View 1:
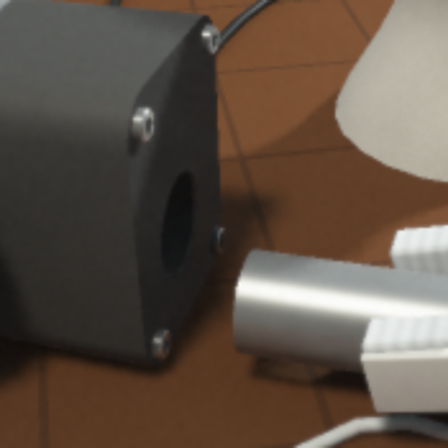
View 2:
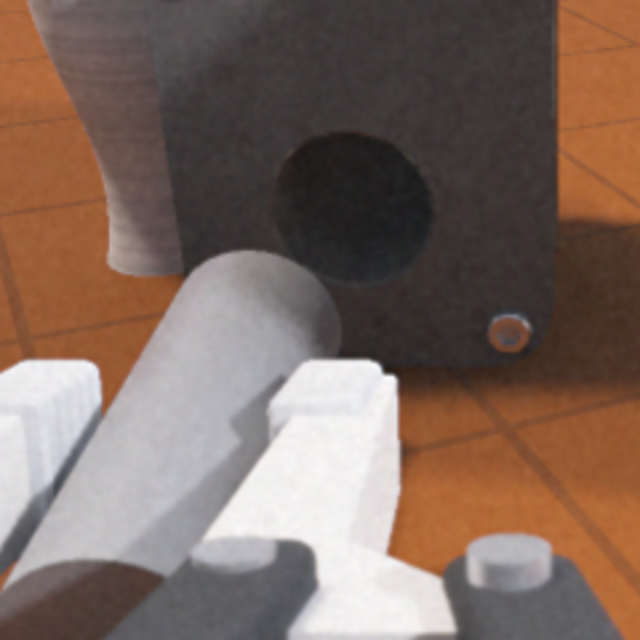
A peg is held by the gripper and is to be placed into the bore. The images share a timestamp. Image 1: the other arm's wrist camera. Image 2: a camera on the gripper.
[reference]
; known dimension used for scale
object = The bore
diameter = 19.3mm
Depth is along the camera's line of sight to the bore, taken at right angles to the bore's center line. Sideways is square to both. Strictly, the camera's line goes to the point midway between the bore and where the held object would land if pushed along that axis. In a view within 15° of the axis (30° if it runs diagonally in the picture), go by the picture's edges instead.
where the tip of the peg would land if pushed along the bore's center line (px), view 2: [282, 272]
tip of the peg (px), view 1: [247, 301]
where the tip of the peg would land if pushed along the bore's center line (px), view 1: [166, 288]
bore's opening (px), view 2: [351, 211]
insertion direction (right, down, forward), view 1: [-0.97, -0.11, 0.20]
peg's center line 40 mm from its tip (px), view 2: [166, 534]
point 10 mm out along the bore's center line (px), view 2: [339, 243]
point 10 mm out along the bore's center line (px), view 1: [232, 232]
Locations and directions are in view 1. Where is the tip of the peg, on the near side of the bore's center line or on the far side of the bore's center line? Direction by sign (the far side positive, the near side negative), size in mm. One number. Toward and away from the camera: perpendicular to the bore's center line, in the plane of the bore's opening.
-2
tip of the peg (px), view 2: [257, 327]
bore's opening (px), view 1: [180, 225]
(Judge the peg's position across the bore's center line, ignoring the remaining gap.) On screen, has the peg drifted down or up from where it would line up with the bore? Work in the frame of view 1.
Down
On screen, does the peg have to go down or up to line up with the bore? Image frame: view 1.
Up
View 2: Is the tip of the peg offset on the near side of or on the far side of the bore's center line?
far side
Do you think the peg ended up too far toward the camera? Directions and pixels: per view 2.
No
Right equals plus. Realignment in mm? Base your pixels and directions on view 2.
5 mm
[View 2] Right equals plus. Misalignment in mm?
-5 mm
